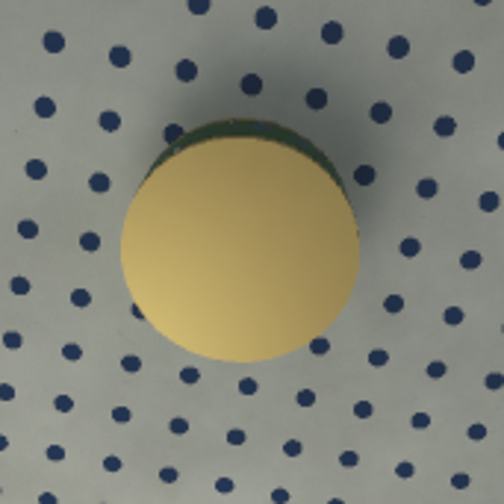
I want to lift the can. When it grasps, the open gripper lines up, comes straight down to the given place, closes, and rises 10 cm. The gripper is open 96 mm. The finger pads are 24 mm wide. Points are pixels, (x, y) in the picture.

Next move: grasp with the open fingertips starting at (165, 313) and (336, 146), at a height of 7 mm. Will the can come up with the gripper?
Yes
